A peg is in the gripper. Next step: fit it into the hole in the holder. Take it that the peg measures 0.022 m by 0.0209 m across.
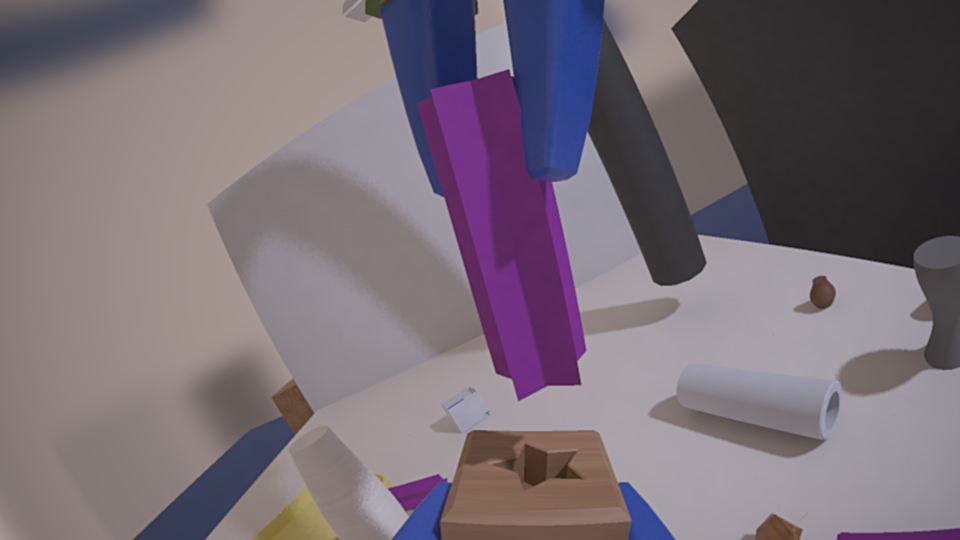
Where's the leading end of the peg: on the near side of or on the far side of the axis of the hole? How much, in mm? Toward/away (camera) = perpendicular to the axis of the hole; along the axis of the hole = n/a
near side, 2 mm
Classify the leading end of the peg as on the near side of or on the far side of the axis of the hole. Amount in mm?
near side, 2 mm
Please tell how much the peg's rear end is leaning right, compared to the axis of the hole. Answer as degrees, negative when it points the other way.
-12.0
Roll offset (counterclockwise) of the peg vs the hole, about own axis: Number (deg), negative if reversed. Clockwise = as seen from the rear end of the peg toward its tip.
-13.6
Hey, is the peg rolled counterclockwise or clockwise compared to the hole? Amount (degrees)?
clockwise, 13.6 degrees
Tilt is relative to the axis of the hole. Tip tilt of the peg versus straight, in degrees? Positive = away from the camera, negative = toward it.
+15.4°
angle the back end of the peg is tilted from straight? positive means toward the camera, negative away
+15.4°
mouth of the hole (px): x=540, y=463
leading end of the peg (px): x=543, y=370
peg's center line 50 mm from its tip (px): x=487, y=146
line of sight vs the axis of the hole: 59.2 degrees
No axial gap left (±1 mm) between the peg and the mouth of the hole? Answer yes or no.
no
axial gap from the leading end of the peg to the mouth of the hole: 26 mm
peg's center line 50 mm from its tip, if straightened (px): x=542, y=145
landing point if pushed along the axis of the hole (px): x=540, y=468
